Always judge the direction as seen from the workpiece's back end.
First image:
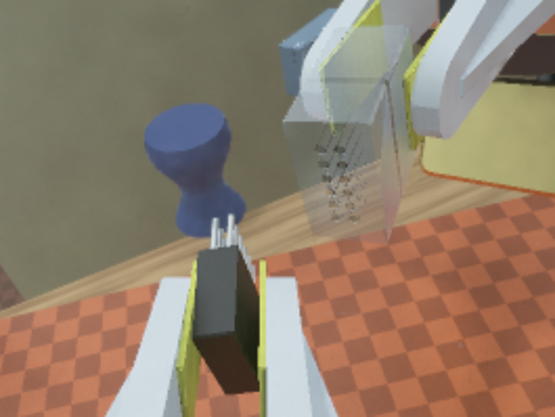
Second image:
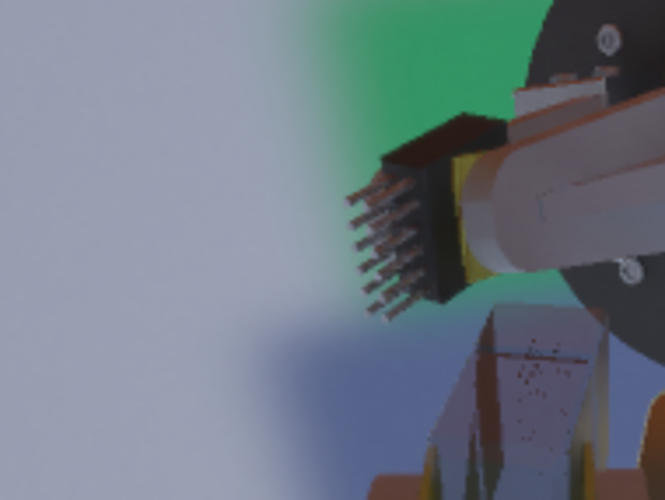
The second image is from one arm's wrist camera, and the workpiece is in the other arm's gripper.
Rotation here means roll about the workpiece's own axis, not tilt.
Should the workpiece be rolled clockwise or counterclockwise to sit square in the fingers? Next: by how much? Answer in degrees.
14° clockwise
